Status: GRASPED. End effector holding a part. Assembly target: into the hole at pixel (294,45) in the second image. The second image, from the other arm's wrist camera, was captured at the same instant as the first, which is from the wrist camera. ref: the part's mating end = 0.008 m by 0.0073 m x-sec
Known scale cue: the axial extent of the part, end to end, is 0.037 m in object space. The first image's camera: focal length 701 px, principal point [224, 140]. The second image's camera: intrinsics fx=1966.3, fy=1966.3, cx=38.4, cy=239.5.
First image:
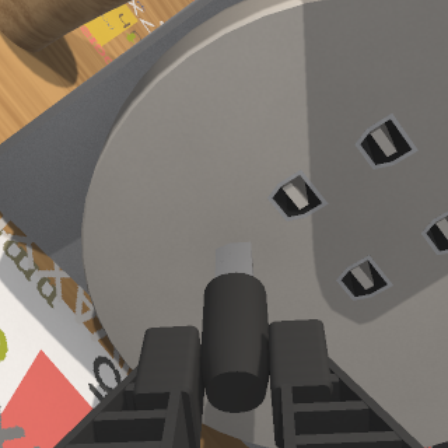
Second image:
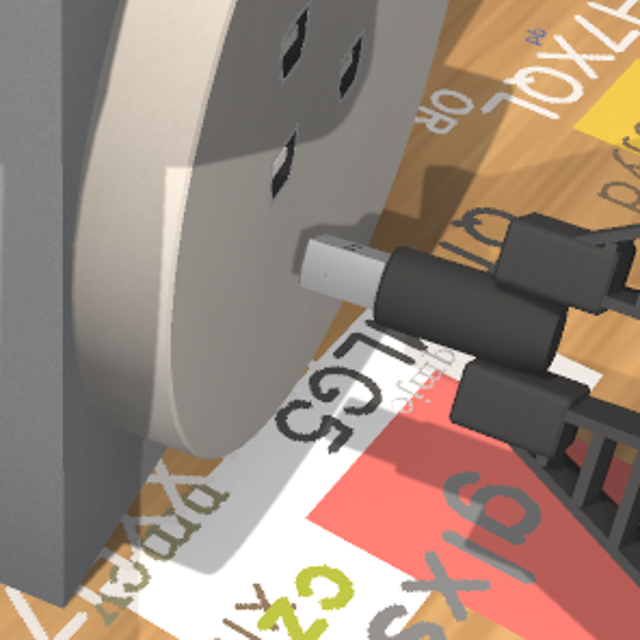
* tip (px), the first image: [234, 258]
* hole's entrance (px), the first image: [384, 144]
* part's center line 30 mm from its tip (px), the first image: [235, 361]
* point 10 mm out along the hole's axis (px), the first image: [394, 169]
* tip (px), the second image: [310, 259]
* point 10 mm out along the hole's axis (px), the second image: [364, 65]
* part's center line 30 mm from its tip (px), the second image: [508, 322]
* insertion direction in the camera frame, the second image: [-0.88, -0.30, 0.36]
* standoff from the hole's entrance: 4.8 mm
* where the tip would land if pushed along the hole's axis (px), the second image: [279, 249]
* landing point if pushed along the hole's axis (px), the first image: [234, 244]
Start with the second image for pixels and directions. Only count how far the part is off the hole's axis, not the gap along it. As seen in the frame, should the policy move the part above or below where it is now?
Above
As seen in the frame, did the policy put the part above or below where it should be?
Below
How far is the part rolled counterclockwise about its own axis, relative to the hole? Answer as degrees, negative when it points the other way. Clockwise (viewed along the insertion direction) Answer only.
-31.6
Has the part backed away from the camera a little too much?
Yes
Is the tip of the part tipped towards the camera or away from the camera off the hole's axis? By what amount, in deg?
away, 1.9°
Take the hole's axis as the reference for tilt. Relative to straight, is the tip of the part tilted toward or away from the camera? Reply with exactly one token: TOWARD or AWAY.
AWAY
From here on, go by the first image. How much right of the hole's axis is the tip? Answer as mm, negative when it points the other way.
-33.5
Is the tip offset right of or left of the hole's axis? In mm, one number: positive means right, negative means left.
-33.5
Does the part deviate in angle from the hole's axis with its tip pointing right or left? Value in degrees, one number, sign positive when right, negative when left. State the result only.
-0.9
